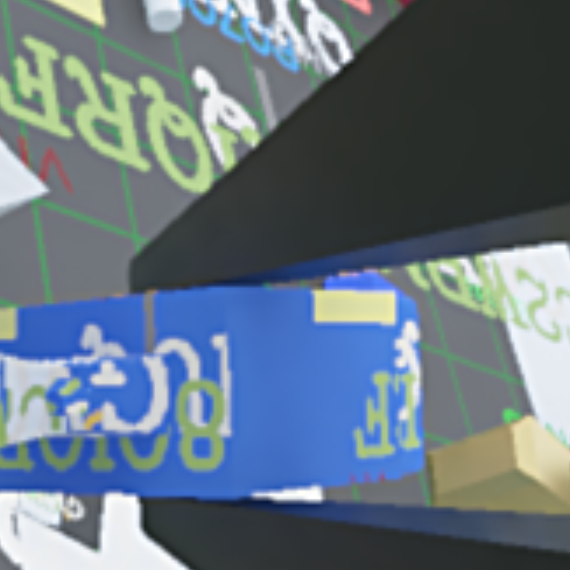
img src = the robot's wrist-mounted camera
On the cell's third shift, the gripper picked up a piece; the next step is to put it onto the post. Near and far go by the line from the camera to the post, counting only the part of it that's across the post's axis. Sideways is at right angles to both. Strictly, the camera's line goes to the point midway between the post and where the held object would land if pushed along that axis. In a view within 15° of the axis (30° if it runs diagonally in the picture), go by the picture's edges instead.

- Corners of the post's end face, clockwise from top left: [431, 454], [512, 426], [518, 467], [436, 495]

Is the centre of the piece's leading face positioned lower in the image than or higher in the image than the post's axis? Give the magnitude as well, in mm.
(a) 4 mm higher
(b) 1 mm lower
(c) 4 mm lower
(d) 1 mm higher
c

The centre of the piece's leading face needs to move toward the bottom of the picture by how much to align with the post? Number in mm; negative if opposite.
-4

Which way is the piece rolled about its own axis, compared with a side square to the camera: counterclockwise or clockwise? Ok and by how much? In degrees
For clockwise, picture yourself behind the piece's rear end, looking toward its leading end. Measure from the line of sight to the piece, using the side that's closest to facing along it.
0 degrees
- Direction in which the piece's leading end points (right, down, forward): [0.68, -0.01, 0.73]
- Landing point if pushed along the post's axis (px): [439, 471]

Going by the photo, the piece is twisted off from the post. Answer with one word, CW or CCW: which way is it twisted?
CW

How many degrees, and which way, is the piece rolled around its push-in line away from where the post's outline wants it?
20° clockwise.
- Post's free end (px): [473, 461]
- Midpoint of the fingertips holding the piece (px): [145, 396]
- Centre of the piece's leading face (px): [330, 387]
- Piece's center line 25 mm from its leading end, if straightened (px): [214, 298]
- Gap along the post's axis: 28 mm

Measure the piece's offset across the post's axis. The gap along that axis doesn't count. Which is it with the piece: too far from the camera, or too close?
Too far from the camera, 4 mm.

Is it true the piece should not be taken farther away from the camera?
Yes
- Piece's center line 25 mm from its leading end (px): [201, 393]

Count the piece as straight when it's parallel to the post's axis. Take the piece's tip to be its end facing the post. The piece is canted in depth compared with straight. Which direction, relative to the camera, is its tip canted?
Away from the camera
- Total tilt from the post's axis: 26 degrees
